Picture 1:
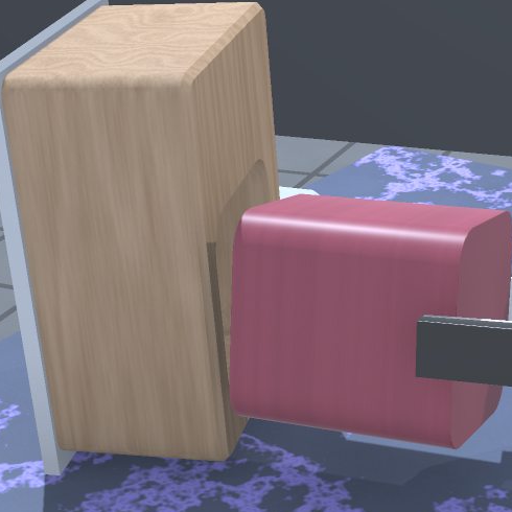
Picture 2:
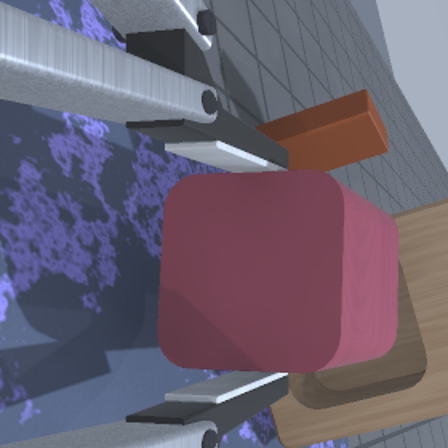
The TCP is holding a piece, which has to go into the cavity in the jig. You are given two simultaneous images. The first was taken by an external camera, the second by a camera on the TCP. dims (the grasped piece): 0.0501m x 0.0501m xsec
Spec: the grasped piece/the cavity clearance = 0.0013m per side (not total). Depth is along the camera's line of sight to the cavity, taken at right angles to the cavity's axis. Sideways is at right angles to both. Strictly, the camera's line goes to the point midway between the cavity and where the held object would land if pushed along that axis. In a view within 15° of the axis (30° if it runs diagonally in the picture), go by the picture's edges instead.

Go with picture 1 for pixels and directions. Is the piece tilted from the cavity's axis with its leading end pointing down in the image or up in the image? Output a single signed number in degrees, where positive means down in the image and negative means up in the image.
-4
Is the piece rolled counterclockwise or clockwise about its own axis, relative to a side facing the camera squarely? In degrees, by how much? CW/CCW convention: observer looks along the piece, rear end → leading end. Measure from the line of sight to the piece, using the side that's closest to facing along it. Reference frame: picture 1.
13° counterclockwise
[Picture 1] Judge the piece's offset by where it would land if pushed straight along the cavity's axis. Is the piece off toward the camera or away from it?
toward
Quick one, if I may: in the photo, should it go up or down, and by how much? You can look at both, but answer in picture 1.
Up, 6 mm
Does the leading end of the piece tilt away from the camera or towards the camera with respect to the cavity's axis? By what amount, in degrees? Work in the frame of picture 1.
8° away
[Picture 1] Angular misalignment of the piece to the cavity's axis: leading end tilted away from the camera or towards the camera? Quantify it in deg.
8° away
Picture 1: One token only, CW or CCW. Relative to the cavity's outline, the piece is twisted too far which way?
CW
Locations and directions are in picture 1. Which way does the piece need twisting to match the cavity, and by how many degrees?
Counterclockwise, 15°
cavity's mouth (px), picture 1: [249, 277]
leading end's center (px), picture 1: [272, 301]
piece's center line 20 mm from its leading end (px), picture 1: [349, 310]
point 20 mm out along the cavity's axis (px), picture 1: [324, 279]
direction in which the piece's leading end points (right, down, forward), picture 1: [-0.91, -0.10, 0.41]
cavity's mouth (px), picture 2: [344, 328]
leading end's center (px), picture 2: [326, 283]
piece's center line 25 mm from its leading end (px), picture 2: [295, 277]
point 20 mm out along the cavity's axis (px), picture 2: [325, 338]
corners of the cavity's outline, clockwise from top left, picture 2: [257, 276], [393, 237], [434, 382], [297, 415]
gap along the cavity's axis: 11 mm
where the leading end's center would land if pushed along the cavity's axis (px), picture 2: [336, 280]
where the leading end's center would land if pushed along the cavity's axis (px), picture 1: [231, 299]
